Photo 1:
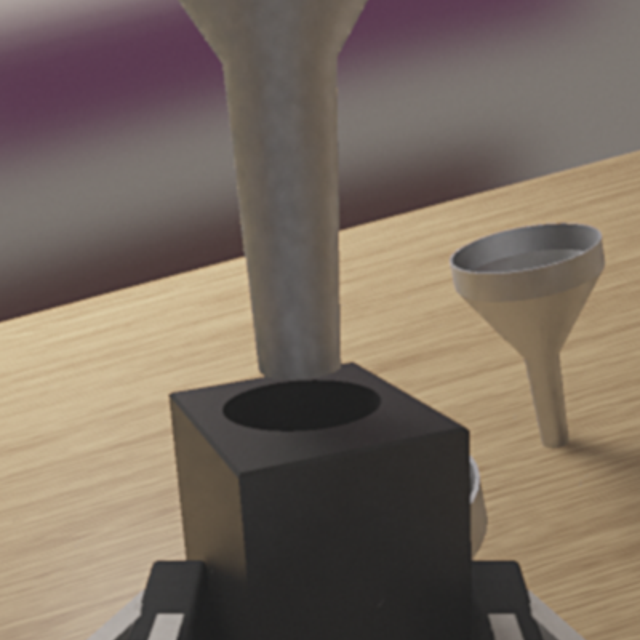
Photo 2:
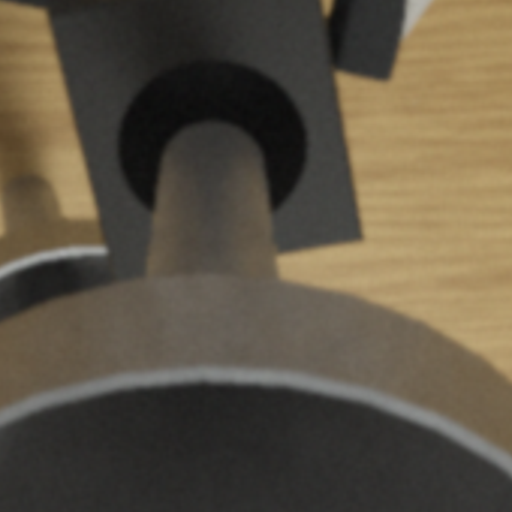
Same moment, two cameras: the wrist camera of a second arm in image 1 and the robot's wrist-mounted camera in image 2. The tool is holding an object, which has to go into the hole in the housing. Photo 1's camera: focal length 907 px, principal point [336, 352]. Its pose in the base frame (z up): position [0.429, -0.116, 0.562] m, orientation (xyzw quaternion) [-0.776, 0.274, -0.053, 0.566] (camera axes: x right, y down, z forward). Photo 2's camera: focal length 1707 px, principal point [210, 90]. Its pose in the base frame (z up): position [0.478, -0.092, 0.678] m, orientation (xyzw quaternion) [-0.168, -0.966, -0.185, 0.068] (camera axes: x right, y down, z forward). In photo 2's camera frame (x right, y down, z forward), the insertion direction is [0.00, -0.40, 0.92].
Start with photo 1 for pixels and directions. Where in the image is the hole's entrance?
[302, 403]
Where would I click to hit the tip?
[299, 366]
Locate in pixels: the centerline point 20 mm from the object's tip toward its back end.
[289, 203]
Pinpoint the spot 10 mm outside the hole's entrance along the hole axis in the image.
[297, 325]
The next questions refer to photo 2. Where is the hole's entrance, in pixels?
[212, 147]
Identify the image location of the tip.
[212, 168]
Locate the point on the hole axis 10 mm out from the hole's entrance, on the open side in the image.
[212, 191]
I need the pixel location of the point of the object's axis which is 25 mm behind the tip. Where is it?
[212, 294]
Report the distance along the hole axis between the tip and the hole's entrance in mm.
5 mm
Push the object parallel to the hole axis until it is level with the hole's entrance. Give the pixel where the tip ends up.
[212, 147]
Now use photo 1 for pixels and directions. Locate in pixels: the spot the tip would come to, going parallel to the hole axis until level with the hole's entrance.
[302, 403]
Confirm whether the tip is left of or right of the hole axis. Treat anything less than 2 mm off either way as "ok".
ok
